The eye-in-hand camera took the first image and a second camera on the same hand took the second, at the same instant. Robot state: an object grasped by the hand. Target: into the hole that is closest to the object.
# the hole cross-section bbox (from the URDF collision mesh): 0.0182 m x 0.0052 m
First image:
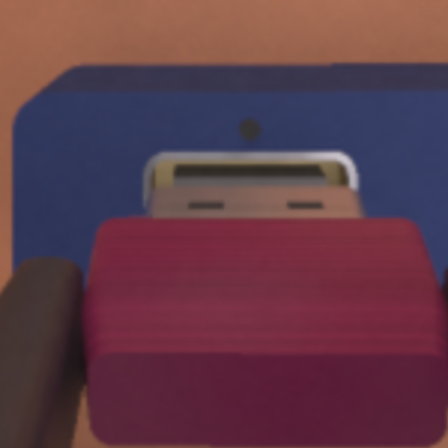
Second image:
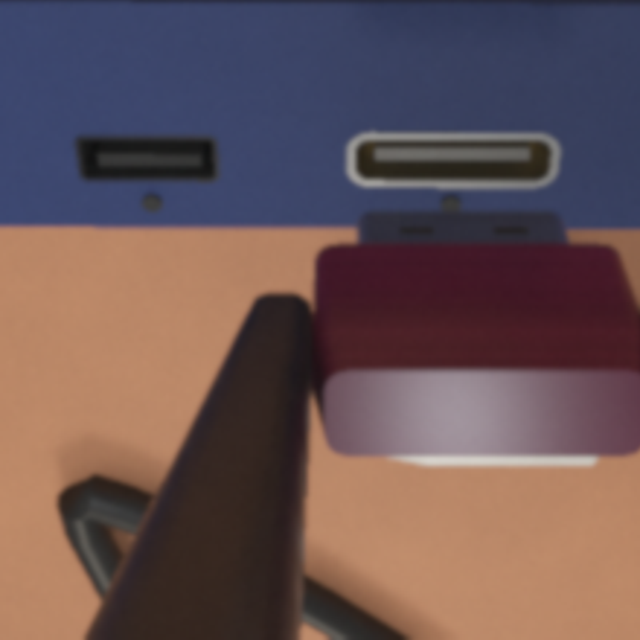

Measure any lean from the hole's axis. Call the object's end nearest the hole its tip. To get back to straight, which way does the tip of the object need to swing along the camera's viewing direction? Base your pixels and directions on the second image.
Toward the camera
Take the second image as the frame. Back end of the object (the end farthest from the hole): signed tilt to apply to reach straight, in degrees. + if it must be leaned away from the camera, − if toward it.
15.1°
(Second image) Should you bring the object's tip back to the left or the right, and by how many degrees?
The right, 2.0°
